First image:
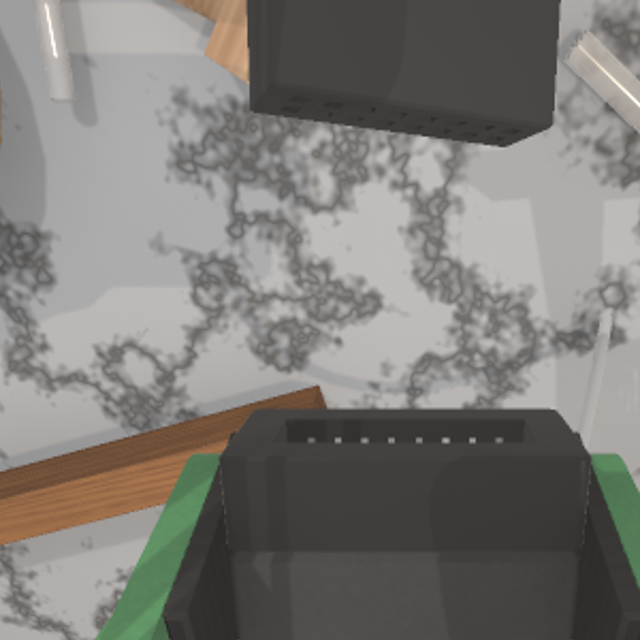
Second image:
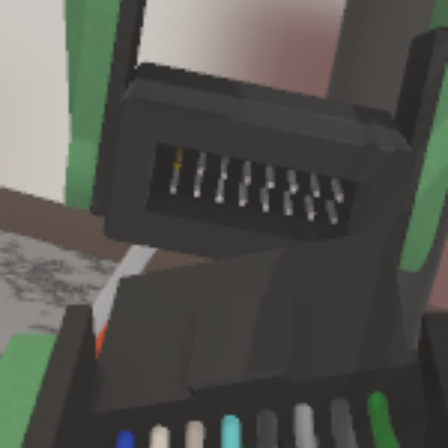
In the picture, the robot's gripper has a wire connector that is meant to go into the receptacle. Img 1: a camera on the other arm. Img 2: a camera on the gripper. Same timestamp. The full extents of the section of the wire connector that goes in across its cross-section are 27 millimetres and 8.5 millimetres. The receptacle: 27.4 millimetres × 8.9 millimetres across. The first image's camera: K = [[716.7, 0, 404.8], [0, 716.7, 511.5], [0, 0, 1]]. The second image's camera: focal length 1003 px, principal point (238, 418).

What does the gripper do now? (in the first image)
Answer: Tilt the wire connector's back end 9° towards the camera, pivoting on its leading end. Twist it 24° clockwise, as seen from its back end. Then guide it straight in.

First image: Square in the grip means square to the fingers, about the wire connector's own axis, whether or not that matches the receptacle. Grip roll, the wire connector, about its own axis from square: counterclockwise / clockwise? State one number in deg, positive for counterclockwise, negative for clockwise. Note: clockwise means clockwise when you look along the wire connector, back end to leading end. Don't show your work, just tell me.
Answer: 13
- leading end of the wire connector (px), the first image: (405, 121)
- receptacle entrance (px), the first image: (405, 430)
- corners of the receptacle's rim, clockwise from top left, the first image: (285, 418), (524, 418), (537, 442), (272, 442)
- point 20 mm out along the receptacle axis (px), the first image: (405, 233)
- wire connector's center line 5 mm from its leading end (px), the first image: (406, 60)
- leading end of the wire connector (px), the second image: (260, 288)
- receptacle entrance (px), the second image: (256, 197)
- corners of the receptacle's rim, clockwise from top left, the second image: (154, 141), (371, 184), (353, 250), (144, 210)
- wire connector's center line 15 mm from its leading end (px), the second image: (255, 377)
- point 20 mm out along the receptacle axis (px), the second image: (259, 253)
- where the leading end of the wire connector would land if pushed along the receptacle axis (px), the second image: (256, 198)
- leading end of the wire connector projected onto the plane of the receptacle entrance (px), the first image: (405, 429)

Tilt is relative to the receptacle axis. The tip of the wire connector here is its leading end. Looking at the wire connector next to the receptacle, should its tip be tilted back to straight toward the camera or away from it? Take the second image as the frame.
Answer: Its tip should be tilted back away from the camera.

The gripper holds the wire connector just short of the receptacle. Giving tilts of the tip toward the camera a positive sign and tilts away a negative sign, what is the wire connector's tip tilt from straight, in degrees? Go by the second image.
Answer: +9°

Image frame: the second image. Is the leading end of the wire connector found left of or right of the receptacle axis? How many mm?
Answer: 0 mm

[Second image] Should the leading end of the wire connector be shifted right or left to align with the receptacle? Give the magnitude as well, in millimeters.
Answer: 0 mm
